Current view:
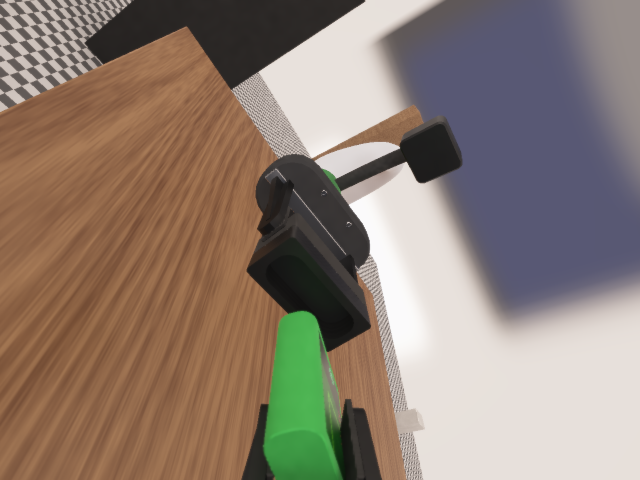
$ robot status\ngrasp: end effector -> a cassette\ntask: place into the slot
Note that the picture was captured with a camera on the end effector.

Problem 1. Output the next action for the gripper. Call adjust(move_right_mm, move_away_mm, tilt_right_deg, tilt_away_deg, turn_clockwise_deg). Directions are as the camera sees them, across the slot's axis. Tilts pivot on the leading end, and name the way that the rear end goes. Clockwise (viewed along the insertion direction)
adjust(-0.4, -18.4, -3, 6, -23)

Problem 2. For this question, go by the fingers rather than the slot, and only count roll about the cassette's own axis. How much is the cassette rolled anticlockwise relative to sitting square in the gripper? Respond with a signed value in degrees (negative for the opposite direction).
21
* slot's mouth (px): [311, 299]
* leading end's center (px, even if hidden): [309, 360]
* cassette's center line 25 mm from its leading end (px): [310, 402]
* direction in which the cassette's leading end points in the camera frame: [-0.05, -0.33, 0.94]
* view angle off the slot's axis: 36°
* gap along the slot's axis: 24.1 mm
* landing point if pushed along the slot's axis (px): [311, 327]
